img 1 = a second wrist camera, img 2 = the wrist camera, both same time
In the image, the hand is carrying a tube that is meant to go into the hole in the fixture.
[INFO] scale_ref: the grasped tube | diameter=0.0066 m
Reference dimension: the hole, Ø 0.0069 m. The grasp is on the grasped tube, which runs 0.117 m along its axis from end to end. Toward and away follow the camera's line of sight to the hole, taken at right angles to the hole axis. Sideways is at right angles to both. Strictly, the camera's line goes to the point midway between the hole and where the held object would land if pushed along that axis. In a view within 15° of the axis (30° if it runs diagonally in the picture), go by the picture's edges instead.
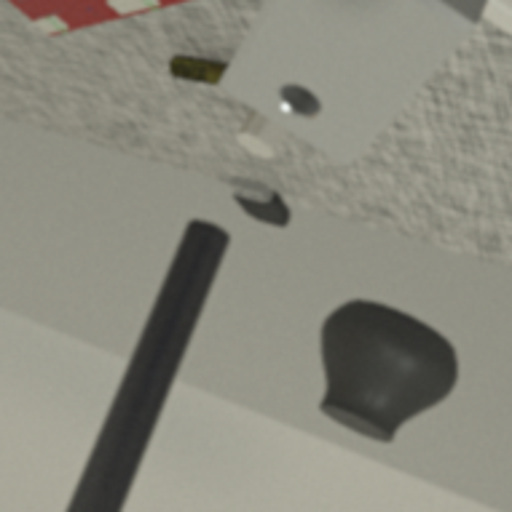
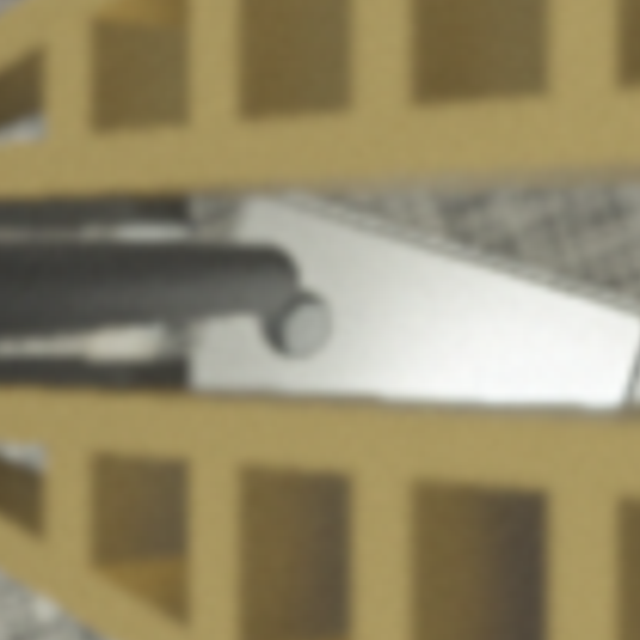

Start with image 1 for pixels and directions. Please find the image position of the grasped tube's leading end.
(209, 231)
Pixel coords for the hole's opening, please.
(299, 101)
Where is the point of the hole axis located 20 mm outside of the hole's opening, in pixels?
(246, 198)
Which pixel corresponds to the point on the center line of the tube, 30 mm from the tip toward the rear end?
(129, 425)
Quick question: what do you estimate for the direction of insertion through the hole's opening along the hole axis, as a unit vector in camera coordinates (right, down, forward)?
[0.35, -0.80, 0.49]
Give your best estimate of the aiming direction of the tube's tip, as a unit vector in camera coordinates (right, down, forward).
[0.28, -0.87, 0.41]
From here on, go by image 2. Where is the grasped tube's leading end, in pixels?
(264, 277)
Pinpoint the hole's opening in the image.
(294, 322)
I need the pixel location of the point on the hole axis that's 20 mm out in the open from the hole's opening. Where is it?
(271, 309)
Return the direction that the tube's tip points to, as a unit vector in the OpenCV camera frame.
[0.36, -0.02, 0.93]
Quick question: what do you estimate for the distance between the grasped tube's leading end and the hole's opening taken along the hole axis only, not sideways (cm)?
2.77 cm
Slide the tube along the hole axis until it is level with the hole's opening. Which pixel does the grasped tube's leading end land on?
(296, 298)
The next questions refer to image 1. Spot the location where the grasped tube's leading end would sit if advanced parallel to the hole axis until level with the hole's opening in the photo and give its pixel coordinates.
(285, 95)
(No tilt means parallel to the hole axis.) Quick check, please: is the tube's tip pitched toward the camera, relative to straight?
Yes
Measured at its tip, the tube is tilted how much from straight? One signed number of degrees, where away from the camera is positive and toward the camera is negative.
-4°
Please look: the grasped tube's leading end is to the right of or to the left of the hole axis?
left
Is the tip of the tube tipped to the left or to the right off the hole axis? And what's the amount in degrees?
left, 6 degrees
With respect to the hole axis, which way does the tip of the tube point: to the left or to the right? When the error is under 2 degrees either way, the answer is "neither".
left
